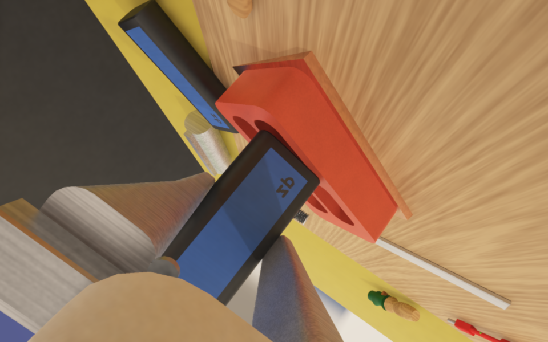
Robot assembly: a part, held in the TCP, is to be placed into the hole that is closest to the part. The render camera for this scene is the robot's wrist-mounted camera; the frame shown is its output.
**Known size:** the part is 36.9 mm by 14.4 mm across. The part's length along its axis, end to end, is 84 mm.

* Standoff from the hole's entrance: 0.2 mm
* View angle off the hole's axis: 73.6°
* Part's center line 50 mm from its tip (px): [219, 244]
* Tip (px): [290, 156]
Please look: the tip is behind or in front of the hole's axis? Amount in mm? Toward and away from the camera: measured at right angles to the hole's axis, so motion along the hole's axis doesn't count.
Behind, 1.3 mm
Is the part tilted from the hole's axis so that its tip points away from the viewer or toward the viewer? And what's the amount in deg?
Toward, 0.2°
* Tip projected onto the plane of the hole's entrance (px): [290, 156]
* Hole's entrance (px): [284, 150]
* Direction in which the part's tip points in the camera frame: [0.62, -0.76, 0.21]
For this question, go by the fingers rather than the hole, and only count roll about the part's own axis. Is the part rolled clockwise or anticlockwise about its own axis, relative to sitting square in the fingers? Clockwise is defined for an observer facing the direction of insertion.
Clockwise
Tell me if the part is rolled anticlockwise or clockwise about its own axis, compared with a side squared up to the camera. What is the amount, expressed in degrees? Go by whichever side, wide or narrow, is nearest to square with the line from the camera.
Clockwise, 15.4°
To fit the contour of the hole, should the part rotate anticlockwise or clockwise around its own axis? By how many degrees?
Clockwise, 19.4°
